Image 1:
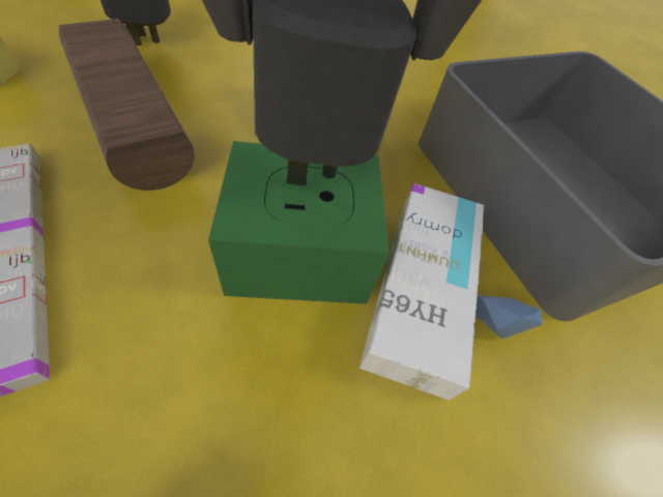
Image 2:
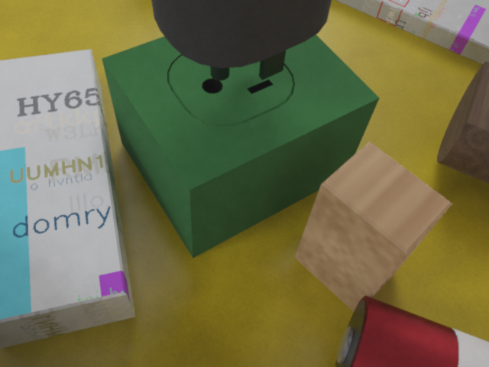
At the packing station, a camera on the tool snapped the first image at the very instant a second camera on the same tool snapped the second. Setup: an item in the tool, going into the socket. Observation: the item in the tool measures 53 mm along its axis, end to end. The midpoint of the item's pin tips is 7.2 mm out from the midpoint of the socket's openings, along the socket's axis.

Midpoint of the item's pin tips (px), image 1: [311, 172]
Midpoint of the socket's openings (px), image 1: [310, 194]
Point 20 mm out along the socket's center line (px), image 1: [314, 149]
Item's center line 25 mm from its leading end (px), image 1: [321, 107]
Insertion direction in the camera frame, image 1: [-0.12, 0.56, 0.82]
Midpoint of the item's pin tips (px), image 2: [240, 66]
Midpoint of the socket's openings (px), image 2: [231, 78]
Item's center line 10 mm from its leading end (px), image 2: [241, 35]
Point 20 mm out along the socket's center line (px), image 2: [235, 16]
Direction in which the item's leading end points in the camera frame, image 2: [-0.03, 0.52, 0.86]
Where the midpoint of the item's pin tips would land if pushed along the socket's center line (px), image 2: [238, 86]
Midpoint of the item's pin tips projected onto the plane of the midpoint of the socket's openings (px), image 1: [310, 187]
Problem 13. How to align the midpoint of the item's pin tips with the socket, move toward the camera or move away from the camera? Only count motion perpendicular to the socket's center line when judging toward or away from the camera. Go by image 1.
Toward
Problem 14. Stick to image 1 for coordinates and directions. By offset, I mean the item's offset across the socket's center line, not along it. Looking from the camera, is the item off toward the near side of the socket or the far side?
Far side
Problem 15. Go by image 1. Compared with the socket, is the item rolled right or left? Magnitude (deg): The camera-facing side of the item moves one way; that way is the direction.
0°
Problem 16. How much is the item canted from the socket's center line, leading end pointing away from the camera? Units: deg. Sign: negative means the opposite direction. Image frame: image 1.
-1
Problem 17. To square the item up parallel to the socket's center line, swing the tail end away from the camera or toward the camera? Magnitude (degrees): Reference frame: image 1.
Toward, 1°
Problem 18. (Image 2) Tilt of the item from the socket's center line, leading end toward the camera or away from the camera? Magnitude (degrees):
Away, 2°
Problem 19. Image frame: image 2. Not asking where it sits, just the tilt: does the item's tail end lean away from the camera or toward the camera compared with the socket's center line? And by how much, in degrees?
Toward, 2°
